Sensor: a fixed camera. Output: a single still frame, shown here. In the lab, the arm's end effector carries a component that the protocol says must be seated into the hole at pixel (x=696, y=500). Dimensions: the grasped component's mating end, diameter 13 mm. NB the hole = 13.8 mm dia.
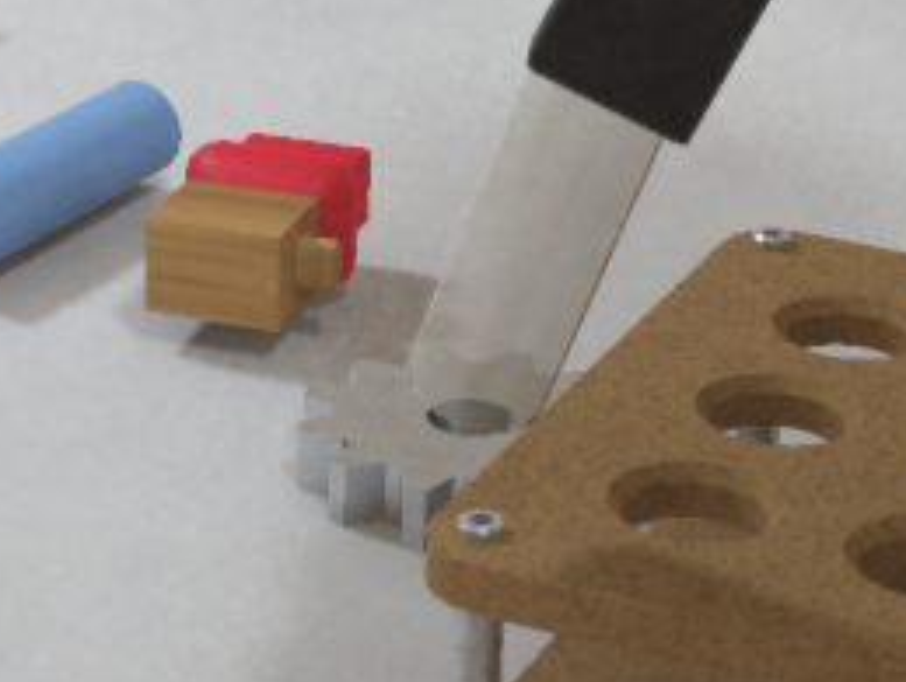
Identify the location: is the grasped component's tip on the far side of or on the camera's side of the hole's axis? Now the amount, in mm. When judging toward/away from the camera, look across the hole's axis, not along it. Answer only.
6.9 mm to the camera's side

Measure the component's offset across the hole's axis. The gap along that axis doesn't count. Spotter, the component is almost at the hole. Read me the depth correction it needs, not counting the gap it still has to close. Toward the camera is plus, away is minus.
-6.9 mm

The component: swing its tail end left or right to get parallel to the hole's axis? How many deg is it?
17 degrees left

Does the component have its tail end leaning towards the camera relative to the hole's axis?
yes

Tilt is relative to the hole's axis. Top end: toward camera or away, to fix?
away

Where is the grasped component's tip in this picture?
[473, 389]

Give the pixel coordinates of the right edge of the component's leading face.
[534, 408]

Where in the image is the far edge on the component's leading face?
[481, 352]

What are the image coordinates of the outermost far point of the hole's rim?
[695, 468]

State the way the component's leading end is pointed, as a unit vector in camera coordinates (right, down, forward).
[-0.31, 0.78, 0.53]

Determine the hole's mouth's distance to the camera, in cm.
30.8 cm

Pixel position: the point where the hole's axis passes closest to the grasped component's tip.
[704, 372]

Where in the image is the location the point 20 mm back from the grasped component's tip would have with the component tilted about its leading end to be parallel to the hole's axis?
[482, 183]

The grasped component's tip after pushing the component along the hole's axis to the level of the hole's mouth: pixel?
[467, 520]

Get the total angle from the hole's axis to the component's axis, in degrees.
21

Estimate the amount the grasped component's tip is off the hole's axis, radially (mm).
22.1
